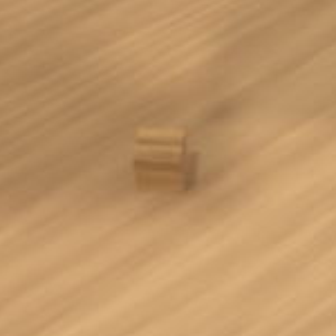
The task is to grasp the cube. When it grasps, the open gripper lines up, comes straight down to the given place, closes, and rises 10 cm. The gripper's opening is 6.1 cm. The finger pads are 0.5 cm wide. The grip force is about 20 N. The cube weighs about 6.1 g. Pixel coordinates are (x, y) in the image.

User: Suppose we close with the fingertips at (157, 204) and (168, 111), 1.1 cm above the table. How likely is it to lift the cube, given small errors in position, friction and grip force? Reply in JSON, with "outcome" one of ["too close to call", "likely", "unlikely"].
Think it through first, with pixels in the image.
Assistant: Way in: clear.
The fingers overlap it by 1.0 cm from their tips.
Width at the pads: 2.1 cm
Once gripped, the pads press on it head-on.
Weight: about 6.1 g
Center of mass: (161, 160), 0.1 cm horizontally from the middle of where it's gripped
The pads can hold that.
Answer: {"outcome": "likely"}
